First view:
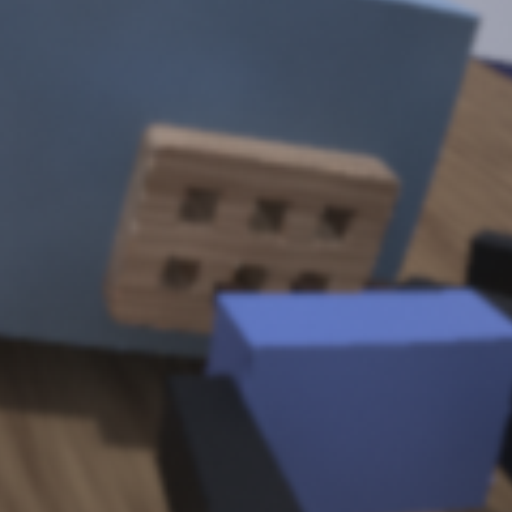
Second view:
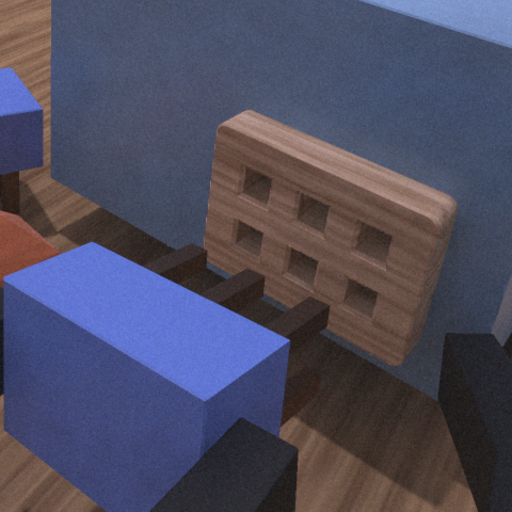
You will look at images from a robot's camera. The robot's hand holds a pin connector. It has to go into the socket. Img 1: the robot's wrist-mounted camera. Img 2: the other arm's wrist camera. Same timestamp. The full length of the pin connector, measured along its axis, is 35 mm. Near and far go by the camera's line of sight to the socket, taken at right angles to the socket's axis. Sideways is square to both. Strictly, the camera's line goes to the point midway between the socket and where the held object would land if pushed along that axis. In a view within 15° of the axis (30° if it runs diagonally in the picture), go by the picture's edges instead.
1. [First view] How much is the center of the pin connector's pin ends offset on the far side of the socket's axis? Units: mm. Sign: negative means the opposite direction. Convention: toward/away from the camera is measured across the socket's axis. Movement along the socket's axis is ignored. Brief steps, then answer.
The first view: leading end at (295, 329), socket at (259, 251)
The second view: leading end at (251, 315), socket at (305, 242)
Let g be the gap along the axis, d the offset away from the first view's camera, and s the offset to the right in the first view
s ≈ -2.0 mm
In the first view it looks 12.9 mm out along the axis: 0.54 g + 0.84 d + 0.01 s = 12.9
In the second view it looks 3.3 mm across the axis (down is positive): 0.97 d + 0.23 s = 3.3
Solving: g = 17.9 mm, d = 3.9 mm
So: 3.9

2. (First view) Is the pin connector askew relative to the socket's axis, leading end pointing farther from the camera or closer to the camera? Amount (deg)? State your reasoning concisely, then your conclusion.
If it were straight, the pin connector would be seen about 37° from end-on
It's seen about 29° from end-on
Its tail end leans 37 - 29 = 8° closer to the camera, so its leading end points farther from the camera
So: farther, 8°

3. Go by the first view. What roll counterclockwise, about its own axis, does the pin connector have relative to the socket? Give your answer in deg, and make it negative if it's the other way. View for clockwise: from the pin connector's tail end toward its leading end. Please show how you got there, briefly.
Across its leading end, its midline runs from (208, 330) to (378, 326)
Matched to the socket, that would run from (210, 317) to (375, 338)
So it's rolled about 8° counterclockwise
So: 8
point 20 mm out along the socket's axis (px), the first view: (299, 311)
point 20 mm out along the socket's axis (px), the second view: (240, 297)
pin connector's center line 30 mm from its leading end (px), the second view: (116, 400)
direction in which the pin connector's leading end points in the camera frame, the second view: [0.62, -0.16, 0.76]
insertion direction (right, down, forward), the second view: [0.59, -0.30, 0.74]
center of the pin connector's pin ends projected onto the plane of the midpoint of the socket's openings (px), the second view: (308, 264)
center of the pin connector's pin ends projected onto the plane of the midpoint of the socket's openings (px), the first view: (260, 274)

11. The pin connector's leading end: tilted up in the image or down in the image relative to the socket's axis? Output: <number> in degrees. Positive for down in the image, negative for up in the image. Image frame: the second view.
7

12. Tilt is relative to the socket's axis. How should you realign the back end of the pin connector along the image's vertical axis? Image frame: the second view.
Tilt it down

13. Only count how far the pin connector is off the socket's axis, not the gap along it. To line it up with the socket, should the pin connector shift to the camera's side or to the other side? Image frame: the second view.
the camera's side

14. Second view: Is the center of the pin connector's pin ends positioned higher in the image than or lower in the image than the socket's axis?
lower

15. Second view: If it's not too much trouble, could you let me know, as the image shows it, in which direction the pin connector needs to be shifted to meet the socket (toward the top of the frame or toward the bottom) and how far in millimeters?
Toward the top of the frame, 3.2 mm
